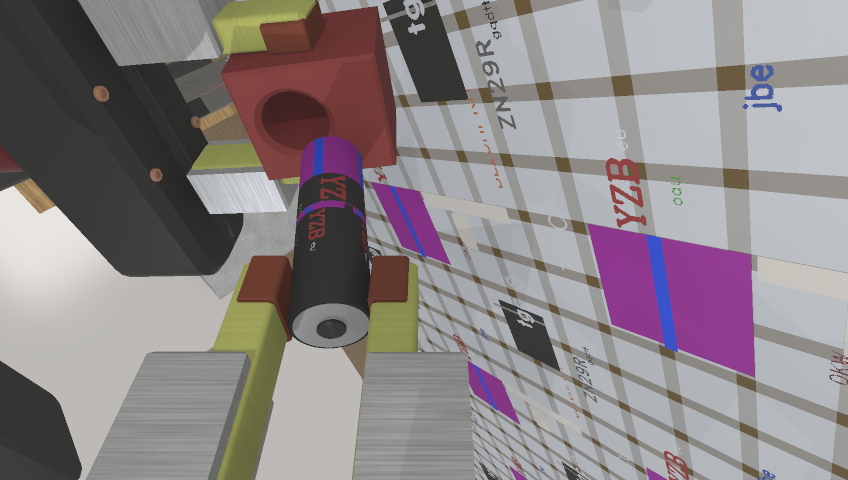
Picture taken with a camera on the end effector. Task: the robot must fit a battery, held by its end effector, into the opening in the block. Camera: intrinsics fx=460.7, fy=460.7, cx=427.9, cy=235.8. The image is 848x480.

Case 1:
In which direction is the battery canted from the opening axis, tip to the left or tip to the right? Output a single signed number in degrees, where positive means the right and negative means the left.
-5
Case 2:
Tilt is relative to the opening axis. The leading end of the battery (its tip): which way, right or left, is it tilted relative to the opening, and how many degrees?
Left, 5°
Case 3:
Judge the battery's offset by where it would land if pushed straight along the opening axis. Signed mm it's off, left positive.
-14 mm
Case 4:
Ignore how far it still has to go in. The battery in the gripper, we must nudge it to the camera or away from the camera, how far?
To the camera, 9 mm.
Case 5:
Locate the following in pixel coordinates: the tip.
(331, 160)
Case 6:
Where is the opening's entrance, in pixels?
(295, 125)
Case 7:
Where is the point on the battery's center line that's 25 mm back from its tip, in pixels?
(331, 207)
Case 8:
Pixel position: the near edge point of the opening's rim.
(300, 95)
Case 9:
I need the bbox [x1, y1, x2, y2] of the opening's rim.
[260, 94, 329, 153]
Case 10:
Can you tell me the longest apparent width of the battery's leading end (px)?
60
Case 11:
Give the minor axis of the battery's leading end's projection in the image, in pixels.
48
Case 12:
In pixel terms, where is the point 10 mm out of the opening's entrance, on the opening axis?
(290, 142)
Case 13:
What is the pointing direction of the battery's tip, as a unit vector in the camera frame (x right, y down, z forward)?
[-0.14, -0.71, 0.69]
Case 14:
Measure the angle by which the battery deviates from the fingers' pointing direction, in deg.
8
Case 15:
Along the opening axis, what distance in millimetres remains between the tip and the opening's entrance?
2 mm
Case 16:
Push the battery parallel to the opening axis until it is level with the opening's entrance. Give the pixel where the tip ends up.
(332, 157)
